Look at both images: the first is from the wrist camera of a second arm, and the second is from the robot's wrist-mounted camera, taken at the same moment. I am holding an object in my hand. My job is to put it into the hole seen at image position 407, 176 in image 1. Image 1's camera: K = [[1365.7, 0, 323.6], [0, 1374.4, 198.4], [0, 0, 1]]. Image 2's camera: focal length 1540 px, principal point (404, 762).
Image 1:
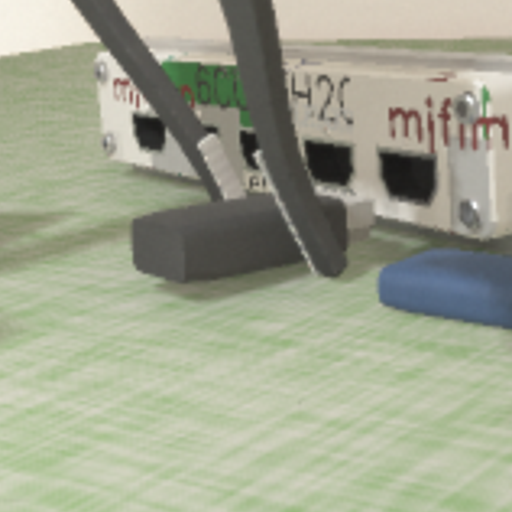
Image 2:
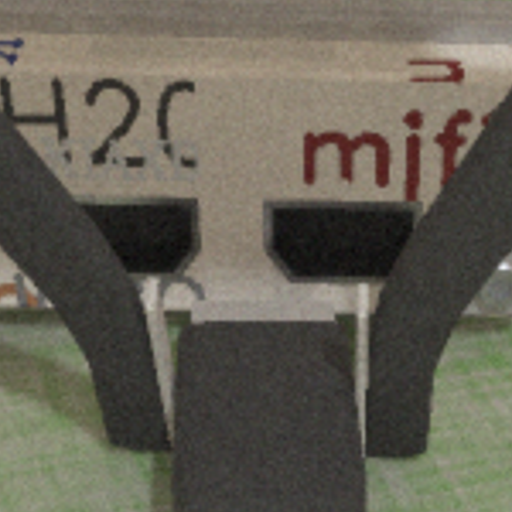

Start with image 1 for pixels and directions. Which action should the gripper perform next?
Tilt the object's tail end 4° farther from the camera, pivoting on its tip. Shift the object 5 mm up in the image and 12 mm closer to the camera. Then push it straight in.
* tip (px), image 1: (348, 215)
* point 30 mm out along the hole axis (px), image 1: (289, 201)
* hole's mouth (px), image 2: (342, 243)
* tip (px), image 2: (263, 332)
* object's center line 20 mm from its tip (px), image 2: (266, 410)
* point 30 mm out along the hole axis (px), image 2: (343, 365)
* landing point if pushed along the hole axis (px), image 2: (265, 298)
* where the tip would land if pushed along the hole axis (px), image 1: (380, 208)
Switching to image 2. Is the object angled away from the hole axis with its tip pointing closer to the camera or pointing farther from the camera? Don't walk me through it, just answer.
farther
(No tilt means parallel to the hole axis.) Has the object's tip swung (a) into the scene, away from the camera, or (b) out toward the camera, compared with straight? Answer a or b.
a
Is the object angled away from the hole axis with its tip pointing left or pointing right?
left
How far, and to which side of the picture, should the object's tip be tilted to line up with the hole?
3° to the right
